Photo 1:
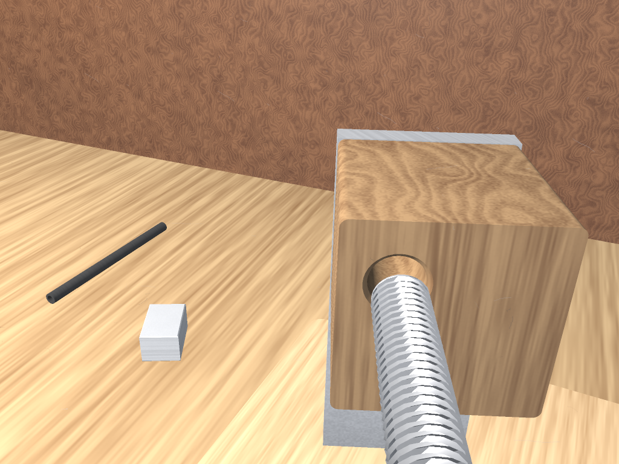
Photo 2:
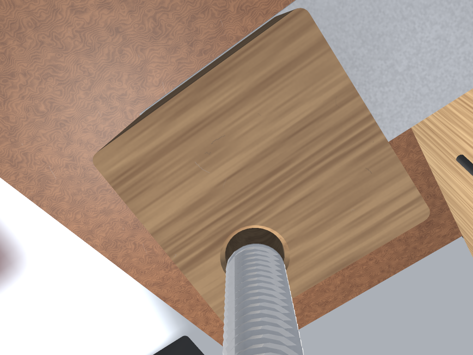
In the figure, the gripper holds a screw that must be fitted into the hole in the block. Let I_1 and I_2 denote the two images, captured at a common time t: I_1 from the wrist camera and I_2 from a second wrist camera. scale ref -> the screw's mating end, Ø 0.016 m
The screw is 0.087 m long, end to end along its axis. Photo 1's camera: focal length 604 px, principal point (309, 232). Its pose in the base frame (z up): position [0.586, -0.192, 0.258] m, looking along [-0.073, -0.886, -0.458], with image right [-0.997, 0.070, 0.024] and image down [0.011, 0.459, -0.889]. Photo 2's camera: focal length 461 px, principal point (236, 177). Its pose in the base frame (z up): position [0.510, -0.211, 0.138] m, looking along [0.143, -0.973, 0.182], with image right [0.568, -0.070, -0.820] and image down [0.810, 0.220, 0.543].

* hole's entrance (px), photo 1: (397, 284)
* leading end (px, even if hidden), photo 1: (399, 297)
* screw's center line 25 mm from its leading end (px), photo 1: (410, 359)
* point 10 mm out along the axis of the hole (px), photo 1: (401, 305)
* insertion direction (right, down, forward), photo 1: [0.04, -0.46, 0.89]
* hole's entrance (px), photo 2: (254, 257)
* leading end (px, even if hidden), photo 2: (255, 269)
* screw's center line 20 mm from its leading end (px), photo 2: (259, 312)
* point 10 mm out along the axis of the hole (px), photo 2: (256, 275)
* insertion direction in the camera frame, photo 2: [0.01, -0.31, 0.95]
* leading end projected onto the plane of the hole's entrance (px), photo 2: (254, 257)
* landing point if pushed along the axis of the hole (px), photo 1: (397, 284)

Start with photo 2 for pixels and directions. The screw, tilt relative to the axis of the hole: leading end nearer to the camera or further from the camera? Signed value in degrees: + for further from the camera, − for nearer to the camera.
0.6

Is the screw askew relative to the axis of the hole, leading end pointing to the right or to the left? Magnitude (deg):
0.7° left

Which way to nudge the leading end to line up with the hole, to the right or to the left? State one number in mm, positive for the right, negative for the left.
0.0
